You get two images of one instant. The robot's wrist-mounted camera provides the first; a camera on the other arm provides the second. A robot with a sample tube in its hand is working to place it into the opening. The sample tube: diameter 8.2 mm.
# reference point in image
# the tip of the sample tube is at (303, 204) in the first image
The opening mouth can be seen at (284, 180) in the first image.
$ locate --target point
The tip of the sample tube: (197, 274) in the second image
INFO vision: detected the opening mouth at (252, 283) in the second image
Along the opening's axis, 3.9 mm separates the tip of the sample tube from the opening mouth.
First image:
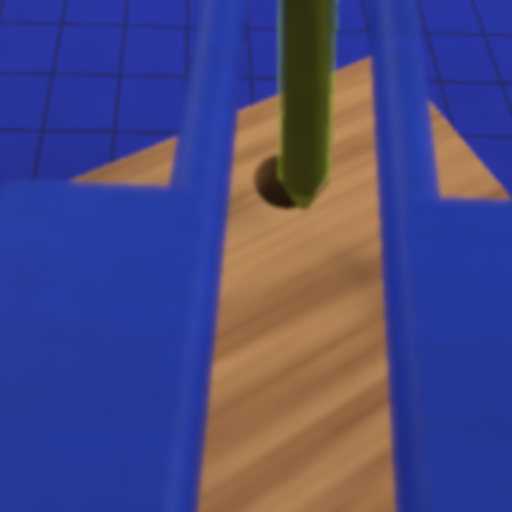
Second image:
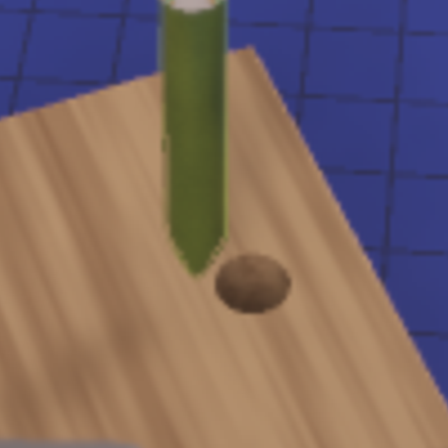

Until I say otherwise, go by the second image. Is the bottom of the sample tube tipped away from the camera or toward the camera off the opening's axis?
Toward
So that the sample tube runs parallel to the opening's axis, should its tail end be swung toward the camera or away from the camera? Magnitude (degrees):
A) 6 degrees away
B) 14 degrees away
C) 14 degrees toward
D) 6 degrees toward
D
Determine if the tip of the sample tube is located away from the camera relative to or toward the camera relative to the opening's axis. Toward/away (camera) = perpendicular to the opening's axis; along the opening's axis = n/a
Toward
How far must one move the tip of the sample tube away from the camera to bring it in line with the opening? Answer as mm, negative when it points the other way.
+1.2
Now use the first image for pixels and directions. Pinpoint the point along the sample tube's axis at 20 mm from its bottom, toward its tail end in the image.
(305, 113)
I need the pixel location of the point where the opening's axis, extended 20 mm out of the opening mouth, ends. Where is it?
(298, 94)
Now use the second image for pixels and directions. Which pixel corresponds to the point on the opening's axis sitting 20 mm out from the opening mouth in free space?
(250, 185)
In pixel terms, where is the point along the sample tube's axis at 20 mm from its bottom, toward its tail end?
(195, 162)
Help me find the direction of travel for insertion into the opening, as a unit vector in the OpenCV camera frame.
[0.02, 0.60, 0.80]
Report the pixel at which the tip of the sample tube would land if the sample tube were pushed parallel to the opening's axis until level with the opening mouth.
(198, 292)
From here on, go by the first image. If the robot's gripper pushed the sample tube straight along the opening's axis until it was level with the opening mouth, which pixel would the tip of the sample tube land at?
(300, 220)
